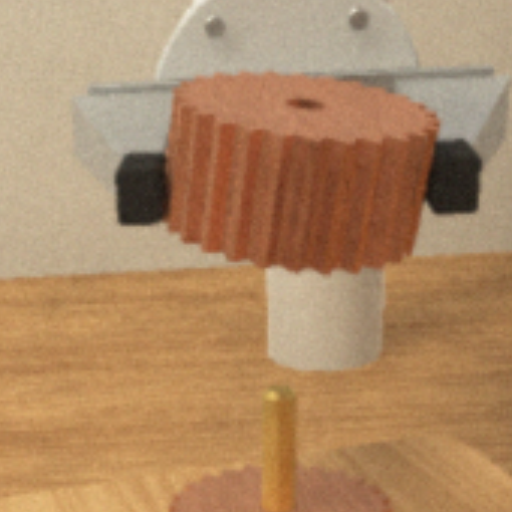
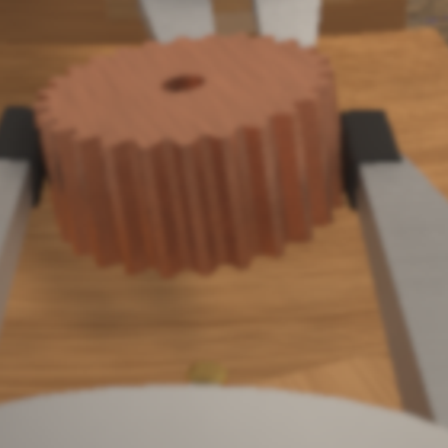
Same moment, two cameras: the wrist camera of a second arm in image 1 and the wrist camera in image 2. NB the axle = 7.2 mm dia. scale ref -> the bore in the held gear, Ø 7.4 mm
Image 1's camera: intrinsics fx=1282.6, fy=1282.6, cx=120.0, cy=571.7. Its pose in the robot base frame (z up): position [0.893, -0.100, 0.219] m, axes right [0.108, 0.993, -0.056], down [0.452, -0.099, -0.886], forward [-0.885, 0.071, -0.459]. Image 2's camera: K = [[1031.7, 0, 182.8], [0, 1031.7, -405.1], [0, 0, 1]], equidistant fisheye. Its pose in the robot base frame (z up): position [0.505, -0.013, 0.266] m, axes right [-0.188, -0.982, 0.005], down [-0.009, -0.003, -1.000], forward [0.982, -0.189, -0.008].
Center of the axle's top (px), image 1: [279, 388]
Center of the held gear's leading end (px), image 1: [287, 227]
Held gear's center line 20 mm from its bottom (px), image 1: [303, 119]
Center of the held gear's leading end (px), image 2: [201, 203]
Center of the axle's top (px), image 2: [206, 369]
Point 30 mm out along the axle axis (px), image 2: [209, 243]
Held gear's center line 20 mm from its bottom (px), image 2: [185, 98]
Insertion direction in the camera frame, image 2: [-0.01, 1.00, 0.01]
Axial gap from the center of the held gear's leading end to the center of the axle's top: 34.3 mm
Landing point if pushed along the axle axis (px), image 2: [199, 348]
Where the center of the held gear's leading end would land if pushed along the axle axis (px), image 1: [286, 398]
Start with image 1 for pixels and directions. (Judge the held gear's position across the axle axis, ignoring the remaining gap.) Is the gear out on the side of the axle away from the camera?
No
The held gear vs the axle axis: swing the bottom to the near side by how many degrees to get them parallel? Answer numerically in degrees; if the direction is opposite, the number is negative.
6
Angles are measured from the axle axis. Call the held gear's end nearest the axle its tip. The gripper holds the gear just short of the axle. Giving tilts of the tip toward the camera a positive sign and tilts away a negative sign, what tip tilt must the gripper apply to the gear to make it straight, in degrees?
+6°
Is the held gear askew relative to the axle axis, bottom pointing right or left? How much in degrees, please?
Left, 8°
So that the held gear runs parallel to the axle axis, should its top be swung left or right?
Left
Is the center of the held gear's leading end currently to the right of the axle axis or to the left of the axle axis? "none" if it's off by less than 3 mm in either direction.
none
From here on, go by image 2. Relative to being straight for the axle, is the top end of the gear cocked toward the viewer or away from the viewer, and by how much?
Away from the viewer, 6°
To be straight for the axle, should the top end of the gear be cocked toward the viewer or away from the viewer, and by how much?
Toward the viewer, 6°
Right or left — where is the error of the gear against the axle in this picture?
Left
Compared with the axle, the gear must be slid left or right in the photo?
Right
